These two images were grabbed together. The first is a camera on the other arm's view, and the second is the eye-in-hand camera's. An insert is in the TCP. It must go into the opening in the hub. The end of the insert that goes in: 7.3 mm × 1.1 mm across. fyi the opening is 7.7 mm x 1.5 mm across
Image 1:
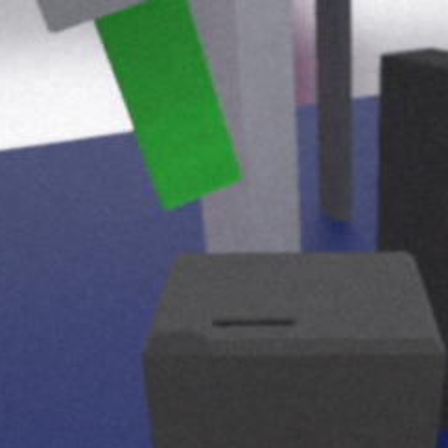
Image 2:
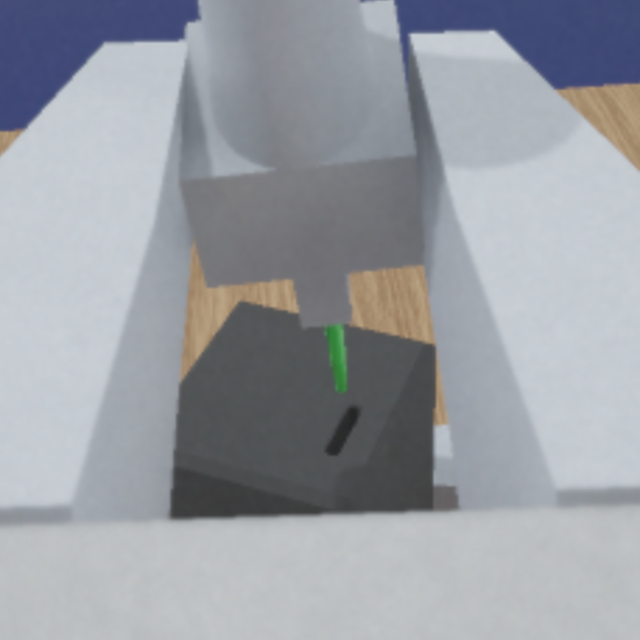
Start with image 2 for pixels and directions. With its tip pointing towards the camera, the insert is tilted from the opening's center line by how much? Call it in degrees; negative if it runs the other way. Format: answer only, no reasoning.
-15
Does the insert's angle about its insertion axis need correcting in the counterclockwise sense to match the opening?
No.
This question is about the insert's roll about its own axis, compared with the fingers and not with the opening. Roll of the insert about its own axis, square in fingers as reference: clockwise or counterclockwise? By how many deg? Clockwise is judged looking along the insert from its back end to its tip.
counterclockwise, 1 degree
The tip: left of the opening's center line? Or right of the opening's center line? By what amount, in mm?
0 mm
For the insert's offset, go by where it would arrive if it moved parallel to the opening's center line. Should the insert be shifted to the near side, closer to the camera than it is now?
No
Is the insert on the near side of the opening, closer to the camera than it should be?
Yes
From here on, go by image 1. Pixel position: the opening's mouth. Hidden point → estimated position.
(253, 321)
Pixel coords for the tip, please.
(202, 194)
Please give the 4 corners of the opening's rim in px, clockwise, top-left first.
(213, 318), (293, 318), (293, 325), (211, 325)
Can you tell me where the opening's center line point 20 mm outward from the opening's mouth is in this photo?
(245, 87)
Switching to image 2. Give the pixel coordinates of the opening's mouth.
(343, 428)
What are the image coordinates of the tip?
(339, 362)
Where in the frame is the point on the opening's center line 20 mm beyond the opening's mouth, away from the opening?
(340, 270)
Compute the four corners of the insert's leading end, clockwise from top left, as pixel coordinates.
(332, 332), (343, 331), (348, 392), (336, 393)
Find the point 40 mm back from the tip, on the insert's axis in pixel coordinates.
(287, 49)
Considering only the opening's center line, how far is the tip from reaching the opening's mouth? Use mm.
12 mm
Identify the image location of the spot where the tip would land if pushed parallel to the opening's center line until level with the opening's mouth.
(341, 456)
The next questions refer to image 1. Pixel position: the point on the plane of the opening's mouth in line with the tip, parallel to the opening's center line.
(211, 327)
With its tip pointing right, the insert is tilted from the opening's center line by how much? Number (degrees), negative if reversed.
15
